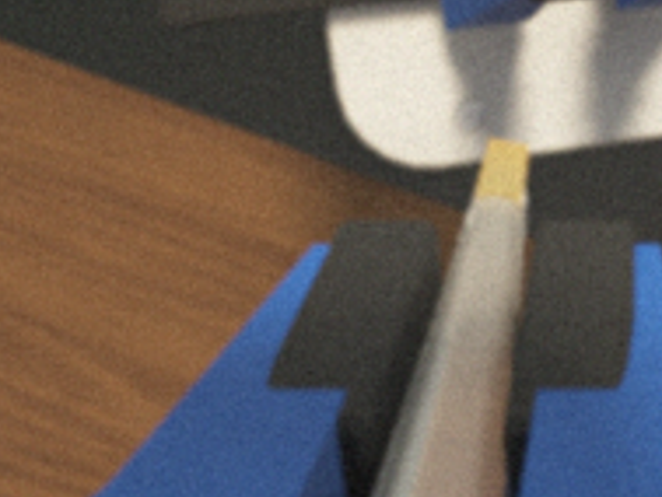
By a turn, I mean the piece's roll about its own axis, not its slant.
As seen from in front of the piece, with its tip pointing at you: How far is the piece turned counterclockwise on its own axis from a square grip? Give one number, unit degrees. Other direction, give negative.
+9
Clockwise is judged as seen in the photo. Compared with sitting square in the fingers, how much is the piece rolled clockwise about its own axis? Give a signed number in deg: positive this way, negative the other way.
+9
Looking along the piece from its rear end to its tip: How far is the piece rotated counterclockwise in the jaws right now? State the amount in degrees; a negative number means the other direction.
-9
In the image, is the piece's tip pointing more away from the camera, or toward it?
Away
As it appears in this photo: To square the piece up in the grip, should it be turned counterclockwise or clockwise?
Counterclockwise
